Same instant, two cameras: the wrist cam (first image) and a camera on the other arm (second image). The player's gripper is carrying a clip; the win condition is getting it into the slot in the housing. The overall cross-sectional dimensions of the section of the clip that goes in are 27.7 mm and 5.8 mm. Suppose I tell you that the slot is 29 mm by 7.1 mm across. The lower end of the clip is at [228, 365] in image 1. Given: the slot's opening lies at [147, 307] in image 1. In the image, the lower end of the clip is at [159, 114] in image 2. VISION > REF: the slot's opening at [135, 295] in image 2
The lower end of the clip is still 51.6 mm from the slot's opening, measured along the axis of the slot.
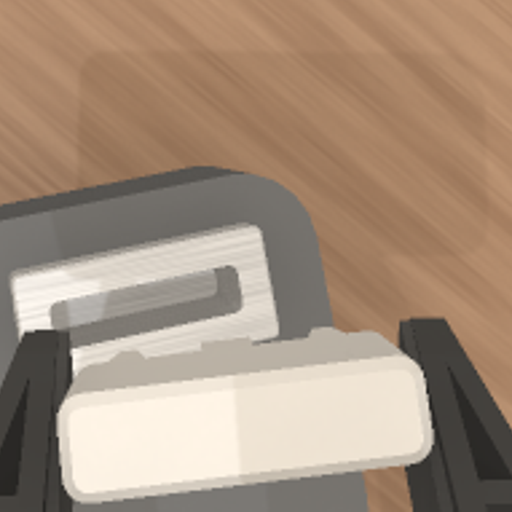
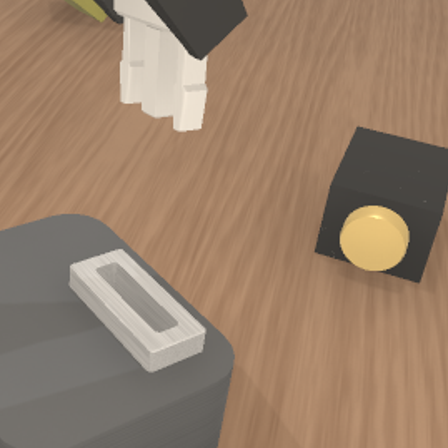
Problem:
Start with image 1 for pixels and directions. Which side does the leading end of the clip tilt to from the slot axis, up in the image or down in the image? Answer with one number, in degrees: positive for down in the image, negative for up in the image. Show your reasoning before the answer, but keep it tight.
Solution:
Leading end at [228, 365]
30 mm back along its center line: [239, 410]
If it were straight, that would be at [296, 424]
The difference has a component of 15.2 px up in the image
At about 11.48 px/mm, that's 15.2 / 11.48 = 1.3 mm
Its back end leans asin(1.3 / 30) = 2° that way, so its leading end points down in the image
=> 2

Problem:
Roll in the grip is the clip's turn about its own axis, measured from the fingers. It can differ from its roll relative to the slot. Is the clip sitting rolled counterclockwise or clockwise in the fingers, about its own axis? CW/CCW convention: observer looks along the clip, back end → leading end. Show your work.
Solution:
Across its leading end, its midline runs from [118, 378] to [337, 352]
Square in the fingers, that would run from [118, 369] to [338, 362]
So it's rolled about 5° counterclockwise
=> Counterclockwise

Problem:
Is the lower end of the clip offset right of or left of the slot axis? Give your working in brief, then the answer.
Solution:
Leading end at [228, 365], slot at [147, 307]
Gap along the axis ≈ 51.6 mm
Pushed straight in, it lands at [156, 303]
Its miss has a component of 8.6 px right
Scale that way ≈ 6.6 px/mm
Offset = 8.6 / 6.6 = 1.3 mm
=> Right

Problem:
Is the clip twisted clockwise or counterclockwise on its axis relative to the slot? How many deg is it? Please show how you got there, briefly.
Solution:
Across its leading end, its midline runs from [118, 378] to [337, 352]
Matched to the slot, that would run from [119, 387] to [336, 344]
So it's rolled about 4° clockwise
=> Clockwise, 4°

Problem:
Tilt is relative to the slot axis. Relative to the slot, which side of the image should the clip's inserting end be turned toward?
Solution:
Left

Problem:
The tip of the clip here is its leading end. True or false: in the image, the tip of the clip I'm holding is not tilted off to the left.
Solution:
True
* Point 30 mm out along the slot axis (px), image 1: [183, 340]
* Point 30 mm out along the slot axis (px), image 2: [145, 195]
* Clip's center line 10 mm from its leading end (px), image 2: [161, 69]
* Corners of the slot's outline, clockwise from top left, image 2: [93, 268], [116, 261], [180, 324], [156, 333]
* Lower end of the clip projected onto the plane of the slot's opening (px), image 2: [139, 298]
